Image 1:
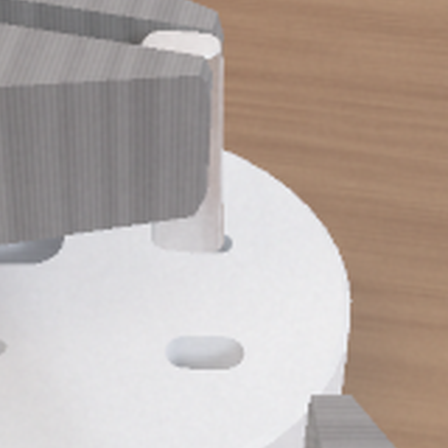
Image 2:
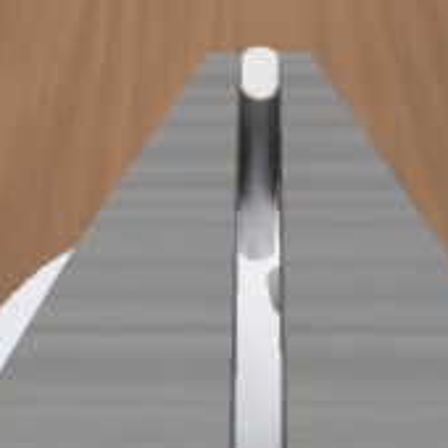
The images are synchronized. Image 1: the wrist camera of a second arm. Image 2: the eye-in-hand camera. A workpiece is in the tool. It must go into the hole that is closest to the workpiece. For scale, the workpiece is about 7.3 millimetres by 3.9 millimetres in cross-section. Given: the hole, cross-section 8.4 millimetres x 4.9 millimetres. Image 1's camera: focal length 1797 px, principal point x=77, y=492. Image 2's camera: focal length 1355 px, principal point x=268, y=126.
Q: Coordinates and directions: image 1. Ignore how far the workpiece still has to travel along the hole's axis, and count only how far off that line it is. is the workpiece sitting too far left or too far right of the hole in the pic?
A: too far left
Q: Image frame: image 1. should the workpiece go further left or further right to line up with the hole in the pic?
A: further right
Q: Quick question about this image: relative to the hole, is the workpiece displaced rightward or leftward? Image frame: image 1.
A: It's displaced leftward.
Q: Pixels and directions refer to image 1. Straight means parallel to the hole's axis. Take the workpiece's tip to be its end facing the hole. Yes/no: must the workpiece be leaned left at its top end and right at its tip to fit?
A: no
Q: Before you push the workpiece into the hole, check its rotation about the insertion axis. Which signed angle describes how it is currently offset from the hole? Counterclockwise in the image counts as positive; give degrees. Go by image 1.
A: -9.4°
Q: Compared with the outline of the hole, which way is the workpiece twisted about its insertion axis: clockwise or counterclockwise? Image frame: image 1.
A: It's twisted clockwise.
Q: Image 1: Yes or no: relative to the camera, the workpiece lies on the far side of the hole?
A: Yes
